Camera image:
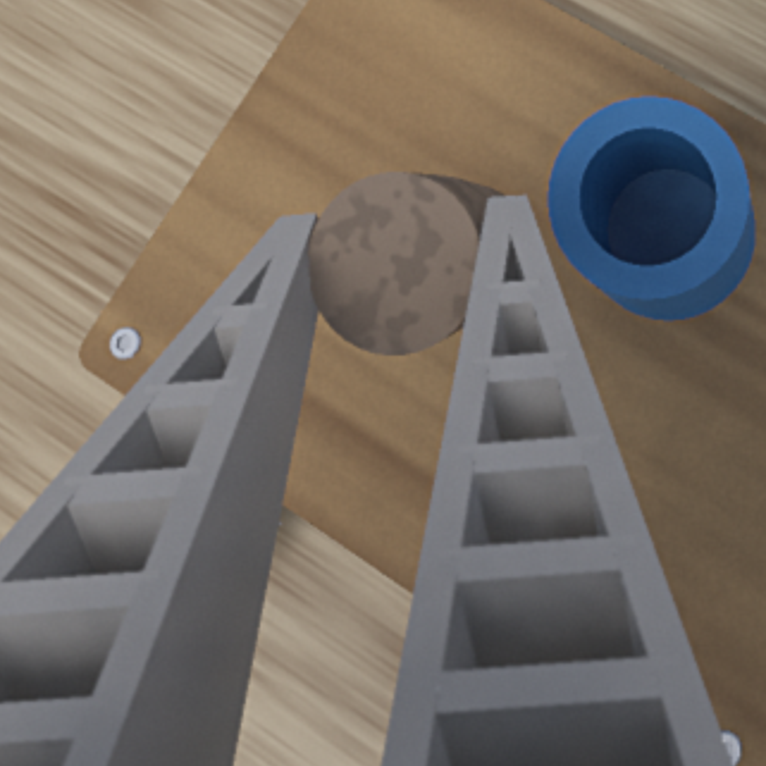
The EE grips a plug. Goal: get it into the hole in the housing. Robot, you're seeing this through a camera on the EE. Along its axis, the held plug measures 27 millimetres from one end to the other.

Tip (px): (470, 245)
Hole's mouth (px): (647, 195)
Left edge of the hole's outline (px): (579, 197)
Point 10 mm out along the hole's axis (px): (638, 181)
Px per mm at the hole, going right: 9.0
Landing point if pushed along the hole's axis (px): (489, 256)
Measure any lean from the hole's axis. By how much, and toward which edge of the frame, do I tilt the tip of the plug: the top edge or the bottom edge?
10° toward the bottom edge
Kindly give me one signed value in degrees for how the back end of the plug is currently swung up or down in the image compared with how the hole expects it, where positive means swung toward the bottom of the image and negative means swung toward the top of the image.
+10°
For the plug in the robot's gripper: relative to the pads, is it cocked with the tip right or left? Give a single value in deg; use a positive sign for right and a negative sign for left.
+4
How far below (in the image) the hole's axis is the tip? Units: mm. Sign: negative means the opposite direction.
+6.4
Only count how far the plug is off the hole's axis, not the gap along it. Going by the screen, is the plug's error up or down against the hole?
The error is down on the screen.
